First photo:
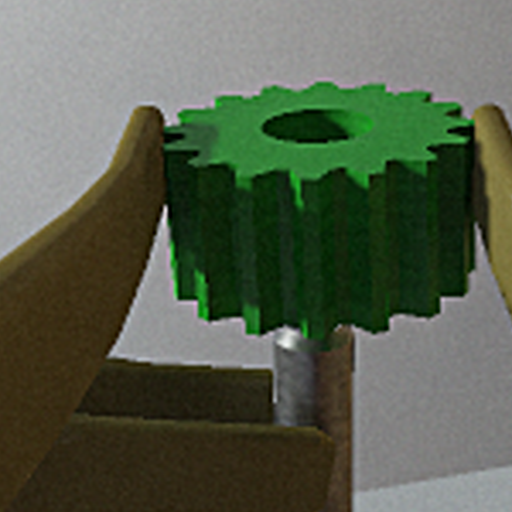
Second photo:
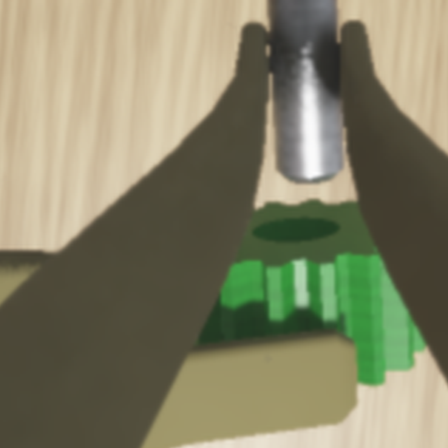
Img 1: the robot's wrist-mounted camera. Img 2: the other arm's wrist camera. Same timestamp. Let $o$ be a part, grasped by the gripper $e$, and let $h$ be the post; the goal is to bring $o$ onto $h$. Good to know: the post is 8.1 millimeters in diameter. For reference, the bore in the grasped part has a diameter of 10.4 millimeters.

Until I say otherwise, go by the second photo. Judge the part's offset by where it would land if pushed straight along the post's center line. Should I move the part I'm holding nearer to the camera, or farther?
I should move it nearer.

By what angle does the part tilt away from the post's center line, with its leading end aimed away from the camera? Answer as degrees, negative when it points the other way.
2.0

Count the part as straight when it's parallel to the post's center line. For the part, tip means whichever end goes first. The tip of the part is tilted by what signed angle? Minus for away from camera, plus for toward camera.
-2.0°

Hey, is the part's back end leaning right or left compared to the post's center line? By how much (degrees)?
0.4 deg right
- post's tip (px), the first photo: (313, 322)
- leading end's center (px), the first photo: (323, 271)
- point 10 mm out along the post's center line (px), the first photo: (313, 228)
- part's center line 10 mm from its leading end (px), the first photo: (319, 173)
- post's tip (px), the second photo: (310, 178)
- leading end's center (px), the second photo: (296, 229)
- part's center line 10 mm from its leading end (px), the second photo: (300, 311)
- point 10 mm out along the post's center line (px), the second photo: (314, 260)
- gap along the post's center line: 6 mm
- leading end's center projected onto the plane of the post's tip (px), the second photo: (293, 177)
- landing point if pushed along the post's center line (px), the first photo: (323, 330)
